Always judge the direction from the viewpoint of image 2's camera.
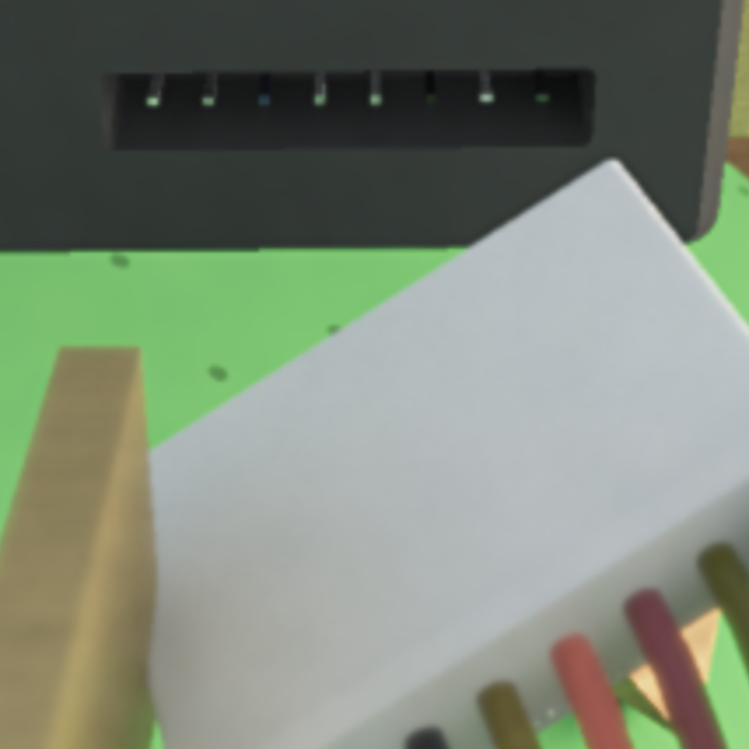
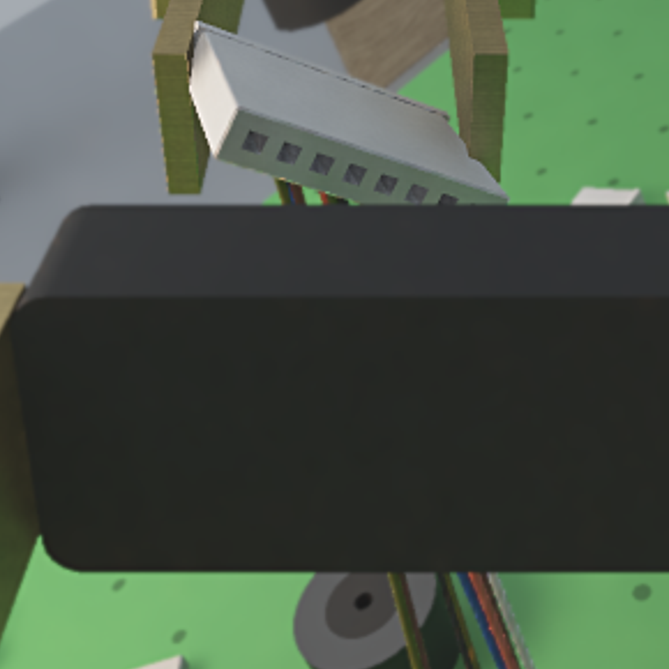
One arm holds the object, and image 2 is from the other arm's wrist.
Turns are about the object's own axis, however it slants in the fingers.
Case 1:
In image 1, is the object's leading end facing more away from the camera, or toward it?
away
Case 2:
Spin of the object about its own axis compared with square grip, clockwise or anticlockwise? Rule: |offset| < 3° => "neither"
clockwise
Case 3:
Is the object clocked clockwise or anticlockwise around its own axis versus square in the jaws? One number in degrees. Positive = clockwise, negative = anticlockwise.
27
